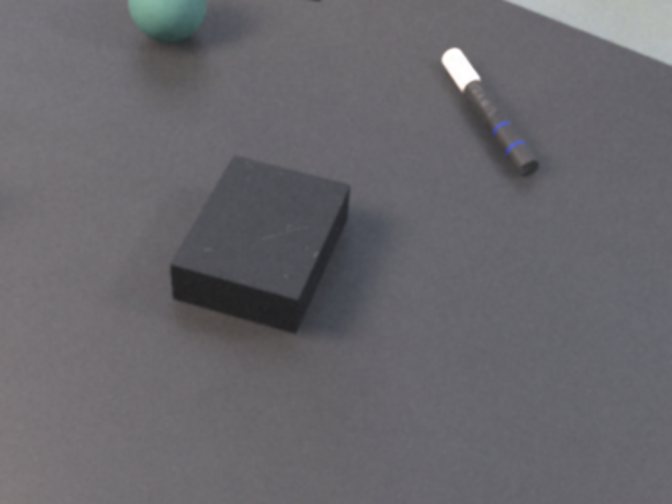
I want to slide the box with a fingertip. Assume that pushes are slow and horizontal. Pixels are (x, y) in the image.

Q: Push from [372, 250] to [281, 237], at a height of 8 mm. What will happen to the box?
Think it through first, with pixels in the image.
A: In the image, it goes mostly left.
The center of mass is at [263, 240]. Projected to the push's height, it's at [263, 250].
The push's line passes above the center of mass.
Pushing left, above the center of mass, turns it counterclockwise.
Answer: It slides, and turns counterclockwise by about 15° (seen from above).
